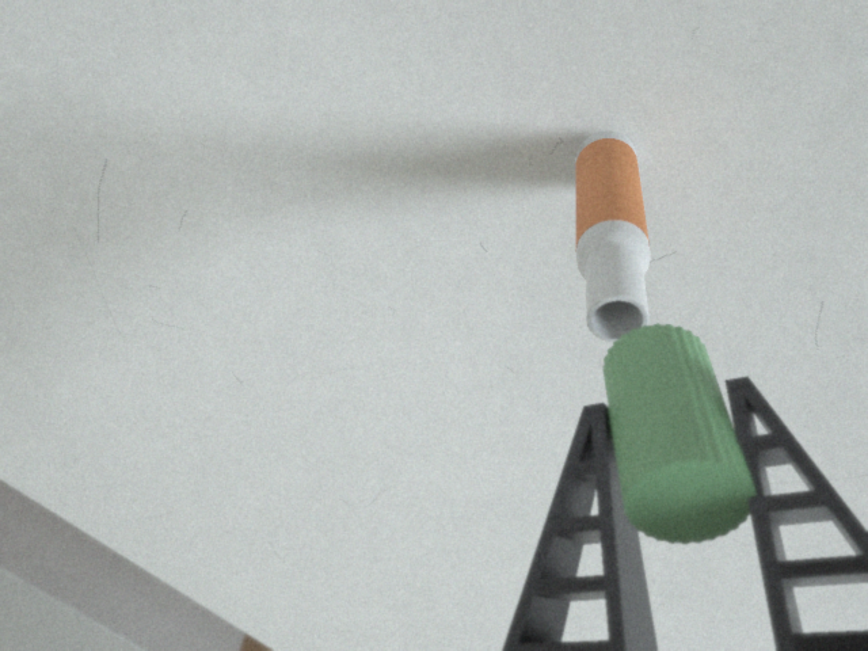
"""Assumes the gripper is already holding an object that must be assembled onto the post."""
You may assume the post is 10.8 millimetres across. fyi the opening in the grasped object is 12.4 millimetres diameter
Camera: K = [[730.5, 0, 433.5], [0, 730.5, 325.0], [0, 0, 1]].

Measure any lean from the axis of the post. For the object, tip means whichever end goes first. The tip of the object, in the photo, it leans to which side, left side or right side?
left

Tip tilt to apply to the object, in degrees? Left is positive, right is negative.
-4.1°

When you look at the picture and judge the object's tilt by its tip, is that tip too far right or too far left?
The tip is too far left.

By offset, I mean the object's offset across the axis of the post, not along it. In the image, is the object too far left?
No

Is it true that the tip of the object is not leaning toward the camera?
Yes
